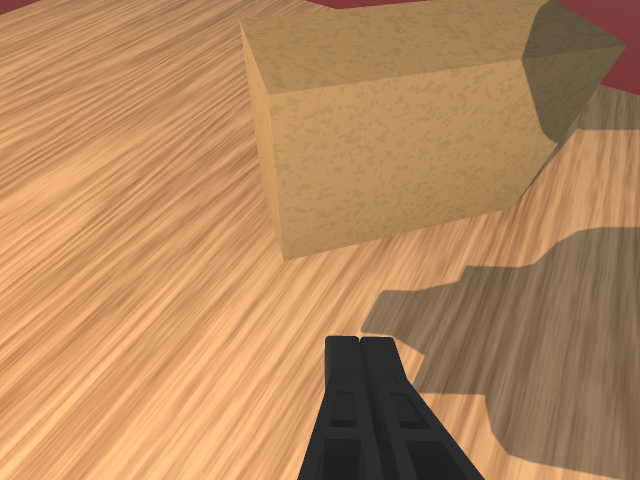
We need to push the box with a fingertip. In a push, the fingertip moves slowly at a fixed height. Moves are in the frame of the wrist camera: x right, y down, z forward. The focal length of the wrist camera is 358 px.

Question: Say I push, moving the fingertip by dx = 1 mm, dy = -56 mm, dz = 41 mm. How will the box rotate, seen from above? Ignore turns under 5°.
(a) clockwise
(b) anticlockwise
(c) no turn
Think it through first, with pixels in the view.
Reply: The push goes from [358, 349] to [349, 183].
In the view, it goes mostly up.
The center of mass is at [404, 132]. Projected to the push's height, it's at [393, 175].
The push's line passes left of the center of mass.
Pushing up, left of the center of mass, turns it clockwise.
Answer: a
